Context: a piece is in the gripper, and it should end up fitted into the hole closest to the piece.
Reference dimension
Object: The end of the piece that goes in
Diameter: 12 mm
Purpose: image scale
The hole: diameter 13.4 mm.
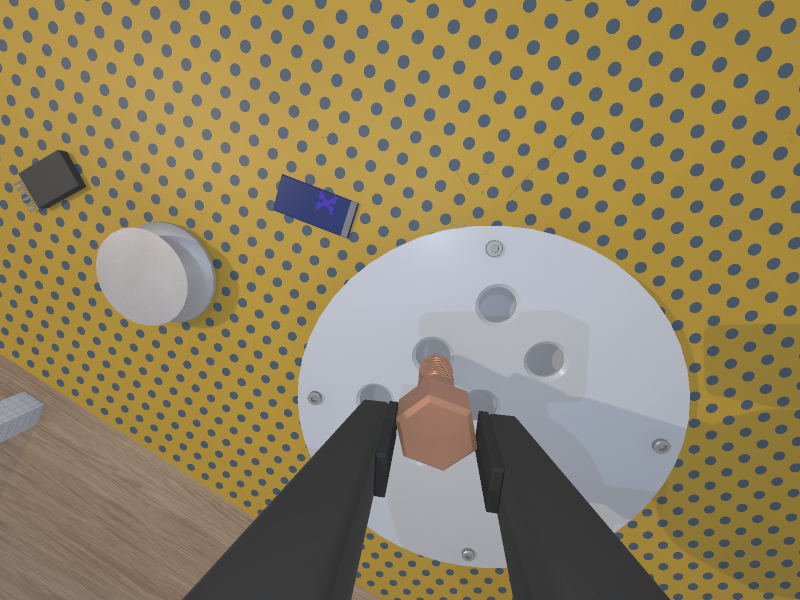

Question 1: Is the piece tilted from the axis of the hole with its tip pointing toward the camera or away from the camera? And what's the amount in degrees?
0°
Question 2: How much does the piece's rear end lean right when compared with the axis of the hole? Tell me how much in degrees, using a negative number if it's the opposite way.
0
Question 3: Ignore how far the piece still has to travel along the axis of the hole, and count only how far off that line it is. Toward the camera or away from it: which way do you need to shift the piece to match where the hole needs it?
Toward
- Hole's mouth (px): (432, 356)
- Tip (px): (435, 369)
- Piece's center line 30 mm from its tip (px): (436, 419)
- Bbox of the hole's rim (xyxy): [415, 340, 450, 372]
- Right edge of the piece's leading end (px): (452, 369)
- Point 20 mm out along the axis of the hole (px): (432, 381)
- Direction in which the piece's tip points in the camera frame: [0.11, -0.23, 0.97]
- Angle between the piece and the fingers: 0°
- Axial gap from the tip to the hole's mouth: 8.5 mm
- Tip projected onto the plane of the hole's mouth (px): (435, 359)
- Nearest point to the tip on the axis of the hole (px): (432, 366)
